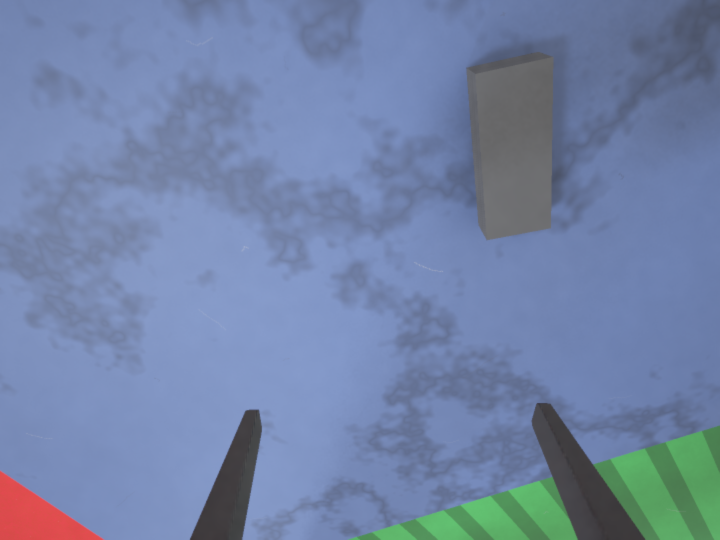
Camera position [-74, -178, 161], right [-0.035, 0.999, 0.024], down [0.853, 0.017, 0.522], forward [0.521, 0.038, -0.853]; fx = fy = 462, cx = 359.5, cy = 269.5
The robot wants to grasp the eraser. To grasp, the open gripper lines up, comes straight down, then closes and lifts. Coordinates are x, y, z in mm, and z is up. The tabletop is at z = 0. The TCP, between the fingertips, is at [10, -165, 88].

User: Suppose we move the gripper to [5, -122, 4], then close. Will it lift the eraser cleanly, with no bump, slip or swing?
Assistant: No

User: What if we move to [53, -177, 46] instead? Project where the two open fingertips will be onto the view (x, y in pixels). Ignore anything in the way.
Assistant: [253, 409] and [431, 405]

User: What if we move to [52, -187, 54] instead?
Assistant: [220, 425] and [407, 420]
